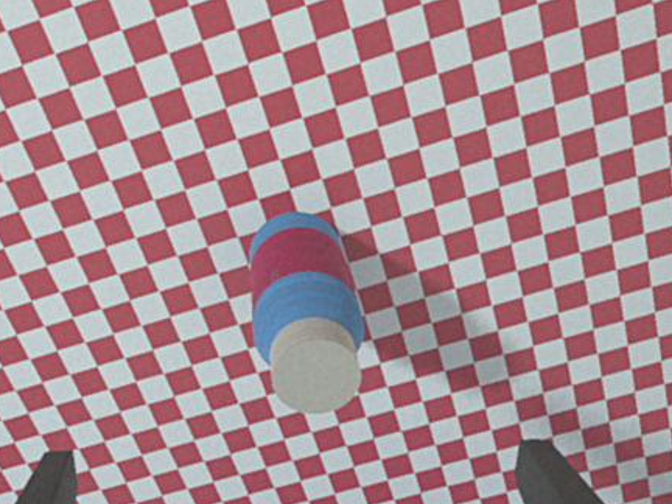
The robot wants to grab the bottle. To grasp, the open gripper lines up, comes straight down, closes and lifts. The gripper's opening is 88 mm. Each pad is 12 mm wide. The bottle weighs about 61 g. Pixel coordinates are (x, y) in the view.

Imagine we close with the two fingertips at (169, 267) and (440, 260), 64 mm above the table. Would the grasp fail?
Yes
